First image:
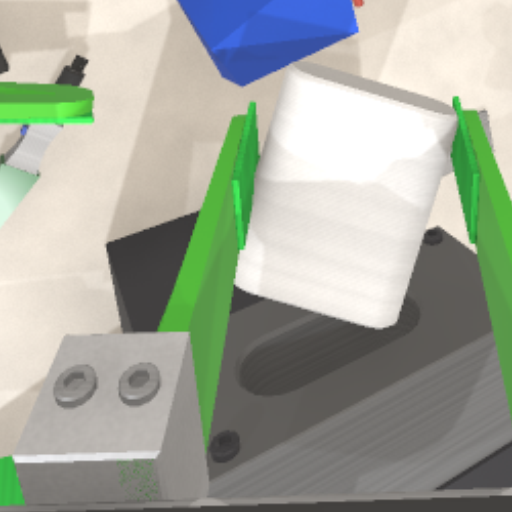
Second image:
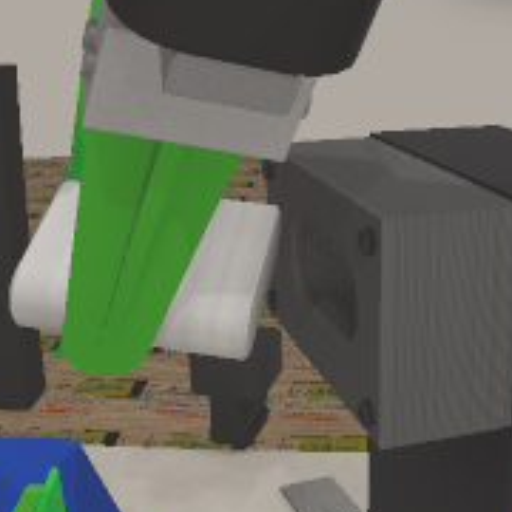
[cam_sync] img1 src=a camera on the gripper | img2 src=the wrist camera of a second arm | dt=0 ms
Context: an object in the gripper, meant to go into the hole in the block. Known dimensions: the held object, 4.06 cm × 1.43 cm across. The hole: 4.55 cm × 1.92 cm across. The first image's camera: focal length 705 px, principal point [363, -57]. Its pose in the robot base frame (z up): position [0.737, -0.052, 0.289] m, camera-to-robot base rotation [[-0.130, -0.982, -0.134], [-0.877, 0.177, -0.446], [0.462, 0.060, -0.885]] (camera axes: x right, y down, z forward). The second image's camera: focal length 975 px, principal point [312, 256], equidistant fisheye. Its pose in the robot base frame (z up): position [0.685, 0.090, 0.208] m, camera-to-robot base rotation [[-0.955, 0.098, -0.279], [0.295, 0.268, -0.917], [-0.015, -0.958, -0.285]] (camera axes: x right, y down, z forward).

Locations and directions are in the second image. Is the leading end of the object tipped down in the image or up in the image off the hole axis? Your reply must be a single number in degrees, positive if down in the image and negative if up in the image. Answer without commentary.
14

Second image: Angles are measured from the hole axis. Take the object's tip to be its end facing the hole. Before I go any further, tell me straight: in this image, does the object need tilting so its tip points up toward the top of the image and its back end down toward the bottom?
Yes

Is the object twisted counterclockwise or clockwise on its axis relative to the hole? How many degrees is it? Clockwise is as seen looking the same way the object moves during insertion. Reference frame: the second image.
Clockwise, 27°

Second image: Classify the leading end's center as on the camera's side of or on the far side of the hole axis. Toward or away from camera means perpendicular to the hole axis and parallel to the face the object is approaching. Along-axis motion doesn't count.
Camera's side

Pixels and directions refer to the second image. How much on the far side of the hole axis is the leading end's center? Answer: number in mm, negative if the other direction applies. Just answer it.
-5

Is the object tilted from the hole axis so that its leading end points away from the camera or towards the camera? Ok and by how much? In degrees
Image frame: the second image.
Towards, 21°
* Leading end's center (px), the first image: [311, 294]
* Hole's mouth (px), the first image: [332, 335]
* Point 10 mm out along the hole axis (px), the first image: [326, 296]
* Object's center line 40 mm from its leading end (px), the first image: [362, 129]
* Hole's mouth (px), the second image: [320, 277]
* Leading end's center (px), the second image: [264, 279]
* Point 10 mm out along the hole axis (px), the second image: [276, 282]
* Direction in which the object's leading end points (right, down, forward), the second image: [0.99, 0.13, -0.08]
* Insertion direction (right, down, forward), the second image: [0.96, -0.10, 0.28]
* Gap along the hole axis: 14 mm
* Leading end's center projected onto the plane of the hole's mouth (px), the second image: [326, 273]
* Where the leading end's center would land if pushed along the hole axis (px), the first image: [319, 349]

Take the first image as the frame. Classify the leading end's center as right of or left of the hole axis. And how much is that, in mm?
Left, 3 mm

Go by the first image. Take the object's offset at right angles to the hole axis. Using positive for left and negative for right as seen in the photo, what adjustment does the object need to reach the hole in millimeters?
-3 mm
